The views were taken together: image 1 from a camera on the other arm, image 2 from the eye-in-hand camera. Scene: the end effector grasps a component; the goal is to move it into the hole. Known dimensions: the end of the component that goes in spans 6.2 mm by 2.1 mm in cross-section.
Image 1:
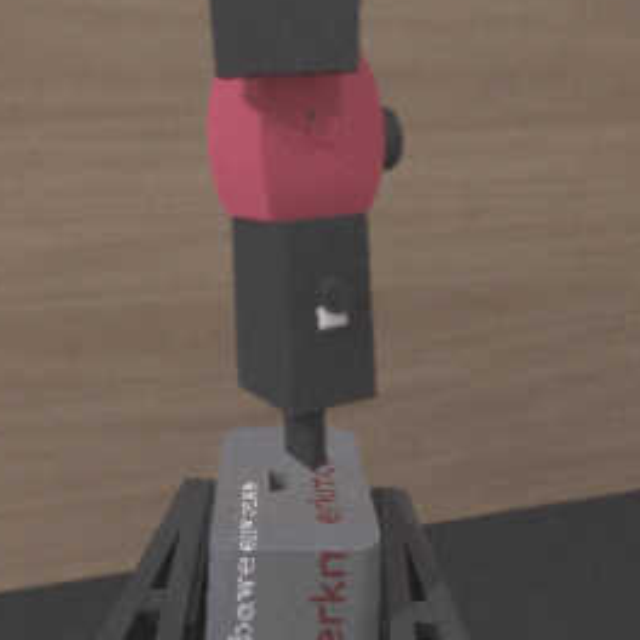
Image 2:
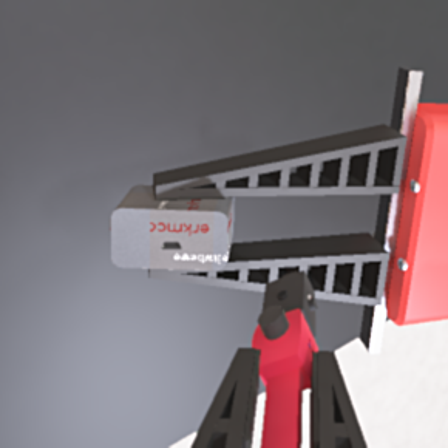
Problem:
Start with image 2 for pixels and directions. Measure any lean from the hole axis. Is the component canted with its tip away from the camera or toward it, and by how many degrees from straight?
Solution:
Tip toward the camera, 5°
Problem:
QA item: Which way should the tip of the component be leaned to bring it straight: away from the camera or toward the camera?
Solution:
The tip should be leaned 5° away from the camera.
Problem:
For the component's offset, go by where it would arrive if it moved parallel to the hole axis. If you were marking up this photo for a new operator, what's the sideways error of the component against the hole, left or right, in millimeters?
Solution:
Right, 40.1 mm
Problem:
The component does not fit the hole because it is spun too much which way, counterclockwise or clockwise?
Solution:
counterclockwise
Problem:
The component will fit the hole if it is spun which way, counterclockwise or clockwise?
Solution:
clockwise
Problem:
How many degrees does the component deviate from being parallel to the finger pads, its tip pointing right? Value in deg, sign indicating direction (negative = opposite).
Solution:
0
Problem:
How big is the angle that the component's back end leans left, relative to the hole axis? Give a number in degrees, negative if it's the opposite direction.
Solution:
1
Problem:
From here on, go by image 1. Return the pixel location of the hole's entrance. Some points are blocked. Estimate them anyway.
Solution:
(278, 481)
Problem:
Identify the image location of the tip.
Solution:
(307, 459)
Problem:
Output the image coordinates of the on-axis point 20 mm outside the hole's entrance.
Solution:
(283, 341)
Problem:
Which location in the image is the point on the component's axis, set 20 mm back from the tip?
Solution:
(298, 254)
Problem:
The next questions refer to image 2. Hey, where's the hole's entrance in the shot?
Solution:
(171, 245)
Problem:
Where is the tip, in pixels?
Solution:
(291, 275)
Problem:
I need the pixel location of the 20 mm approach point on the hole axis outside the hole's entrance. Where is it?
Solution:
(157, 277)
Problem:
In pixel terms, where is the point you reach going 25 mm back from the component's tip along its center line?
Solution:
(287, 332)
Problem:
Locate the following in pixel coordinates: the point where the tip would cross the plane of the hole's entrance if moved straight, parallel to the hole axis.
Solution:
(291, 245)
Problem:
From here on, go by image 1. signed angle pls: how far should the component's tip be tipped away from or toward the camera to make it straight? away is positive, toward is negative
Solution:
+2°
